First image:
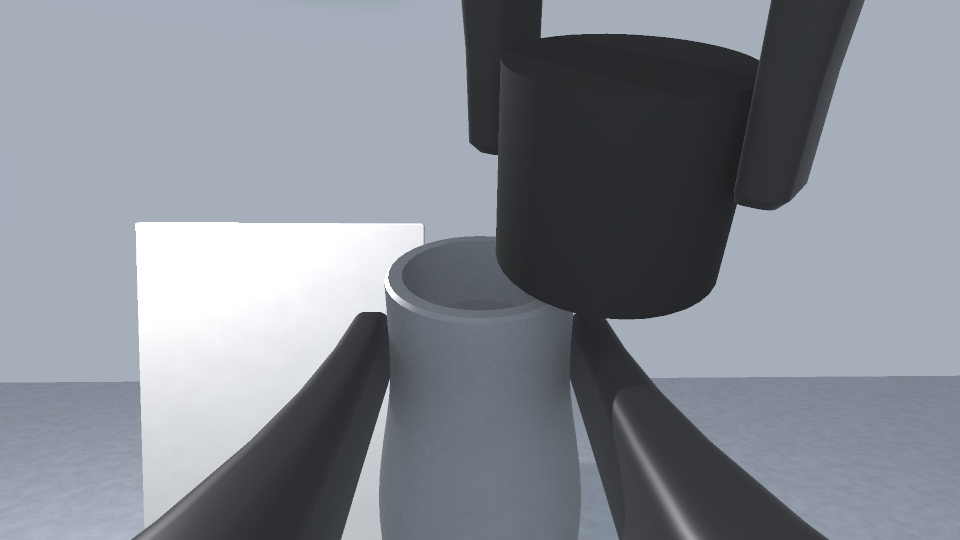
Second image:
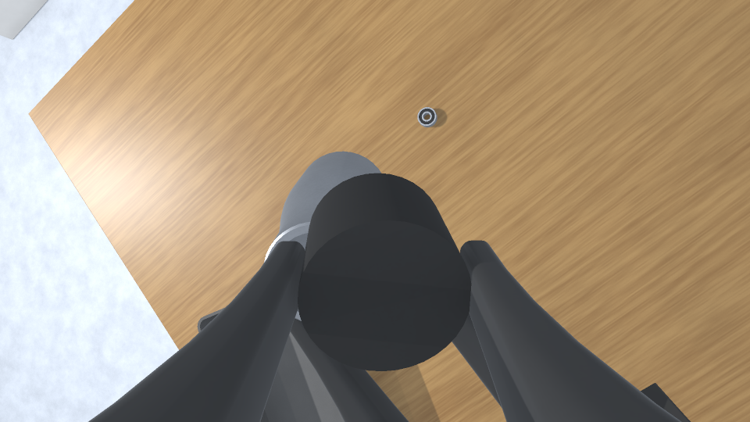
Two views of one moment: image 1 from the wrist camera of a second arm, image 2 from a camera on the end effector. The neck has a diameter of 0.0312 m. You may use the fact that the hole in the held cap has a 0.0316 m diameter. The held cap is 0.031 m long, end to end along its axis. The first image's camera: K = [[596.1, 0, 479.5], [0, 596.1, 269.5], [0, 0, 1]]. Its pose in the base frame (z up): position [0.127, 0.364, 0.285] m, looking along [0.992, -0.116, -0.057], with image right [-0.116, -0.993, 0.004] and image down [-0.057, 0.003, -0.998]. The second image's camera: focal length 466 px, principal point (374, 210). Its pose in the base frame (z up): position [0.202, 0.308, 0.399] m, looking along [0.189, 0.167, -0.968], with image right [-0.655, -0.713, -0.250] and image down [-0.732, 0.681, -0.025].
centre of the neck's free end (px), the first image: (480, 271)
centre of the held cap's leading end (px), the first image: (603, 255)
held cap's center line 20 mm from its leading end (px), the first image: (620, 135)
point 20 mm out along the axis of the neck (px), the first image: (480, 151)
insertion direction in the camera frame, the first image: [0.00, 0.90, 0.44]
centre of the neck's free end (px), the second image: (319, 275)
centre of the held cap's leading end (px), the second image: (376, 237)
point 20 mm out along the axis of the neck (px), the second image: (308, 311)
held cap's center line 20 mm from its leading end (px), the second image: (381, 274)
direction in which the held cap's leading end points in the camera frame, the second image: [-0.06, -0.37, 0.93]
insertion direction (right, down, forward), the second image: [0.01, -0.29, 0.96]
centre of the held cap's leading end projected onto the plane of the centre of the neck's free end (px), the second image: (376, 233)
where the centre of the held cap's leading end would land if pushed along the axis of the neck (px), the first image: (602, 271)
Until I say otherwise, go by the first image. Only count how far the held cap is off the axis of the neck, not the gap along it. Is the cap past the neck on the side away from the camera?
Yes
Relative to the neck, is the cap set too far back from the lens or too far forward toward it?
Too far back from the lens, 2.3 mm.
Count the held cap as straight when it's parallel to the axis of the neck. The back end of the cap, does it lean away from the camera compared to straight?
No
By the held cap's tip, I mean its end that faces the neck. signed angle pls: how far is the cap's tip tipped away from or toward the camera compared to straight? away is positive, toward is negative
+6°
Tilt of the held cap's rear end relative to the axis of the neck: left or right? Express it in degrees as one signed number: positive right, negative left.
+1
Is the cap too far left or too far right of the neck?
right
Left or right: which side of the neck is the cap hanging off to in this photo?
right
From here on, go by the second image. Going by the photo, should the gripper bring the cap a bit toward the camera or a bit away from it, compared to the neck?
A bit away from the camera, 15.2 mm.
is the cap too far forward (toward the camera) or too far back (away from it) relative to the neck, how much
too far forward, 15.2 mm
